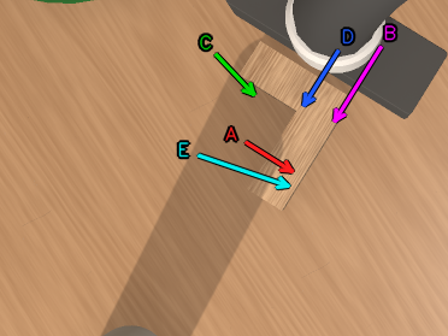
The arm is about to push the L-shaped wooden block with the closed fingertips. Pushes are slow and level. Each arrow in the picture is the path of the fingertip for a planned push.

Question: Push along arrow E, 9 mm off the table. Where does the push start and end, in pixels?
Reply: From [199, 155] to [287, 185]

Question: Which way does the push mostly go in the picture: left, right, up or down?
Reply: right

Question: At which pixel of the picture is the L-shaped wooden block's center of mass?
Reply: [293, 121]

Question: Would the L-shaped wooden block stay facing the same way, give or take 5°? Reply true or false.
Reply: false
